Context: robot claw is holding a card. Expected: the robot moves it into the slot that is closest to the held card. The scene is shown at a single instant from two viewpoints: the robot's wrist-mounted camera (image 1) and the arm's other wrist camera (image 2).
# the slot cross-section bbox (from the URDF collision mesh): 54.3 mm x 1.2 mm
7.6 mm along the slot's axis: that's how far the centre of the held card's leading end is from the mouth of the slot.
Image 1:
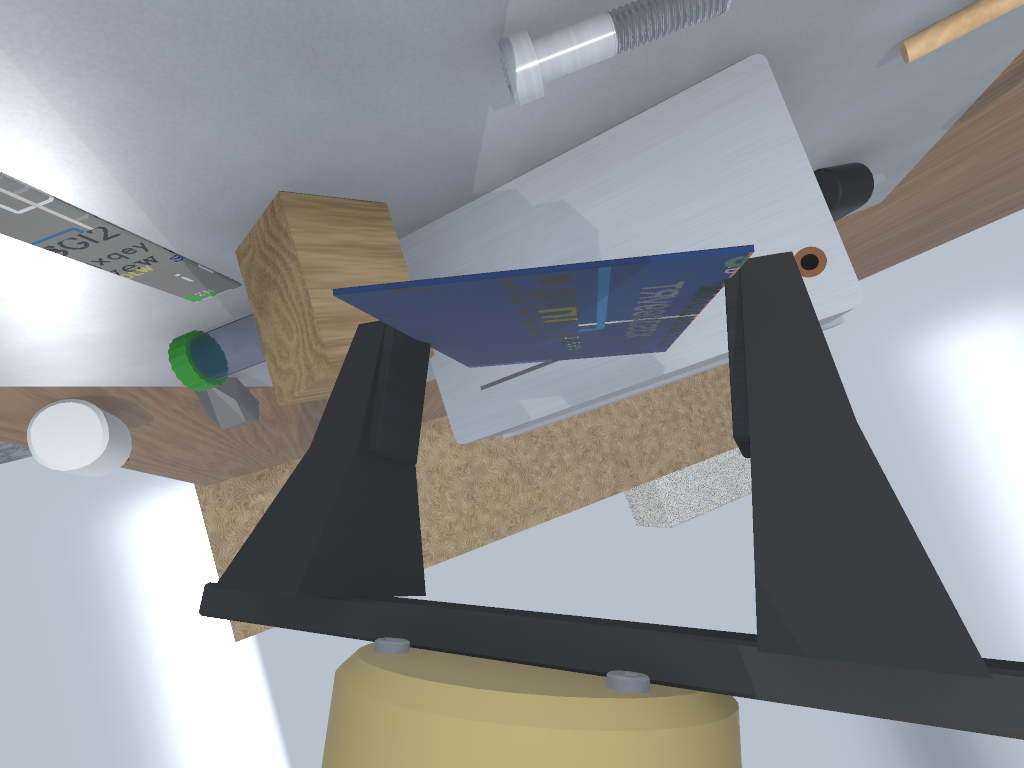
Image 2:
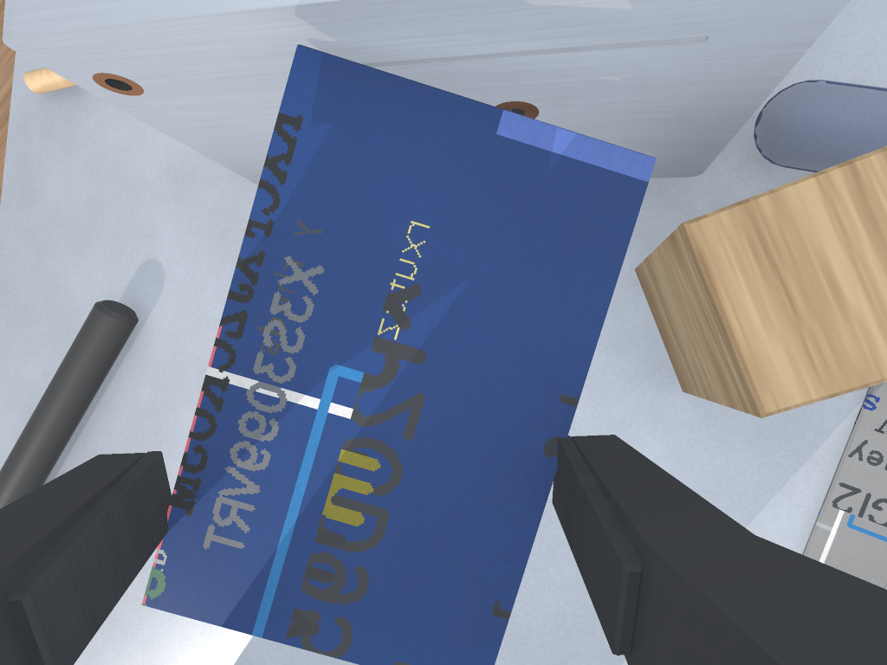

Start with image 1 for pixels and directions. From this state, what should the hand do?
Tilt the card's rear end 7° down in the image and 12° away from the camera, pivoting on its leading end. Turn it 15° counterclockwise, as seen from its rear end. Shift the card 3.6 mm away from the camera. Then slide it straight in.
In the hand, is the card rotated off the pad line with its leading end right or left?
left
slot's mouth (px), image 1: (560,357)
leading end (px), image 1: (565,358)
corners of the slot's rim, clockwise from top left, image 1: (483,385), (645,322), (647,326), (484,389)
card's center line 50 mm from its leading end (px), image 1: (552,324)
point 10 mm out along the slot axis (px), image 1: (550,356)
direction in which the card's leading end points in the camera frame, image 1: [0.14, 0.08, 0.99]
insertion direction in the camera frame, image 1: [0.37, -0.01, 0.93]
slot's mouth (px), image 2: (505,54)
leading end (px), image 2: (479,102)
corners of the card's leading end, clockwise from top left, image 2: (307,46), (647,154), (645,156), (308,49)
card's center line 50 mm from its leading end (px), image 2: (381,429)
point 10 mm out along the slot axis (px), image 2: (501,122)
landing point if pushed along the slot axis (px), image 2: (482,50)
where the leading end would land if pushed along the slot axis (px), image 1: (572,359)
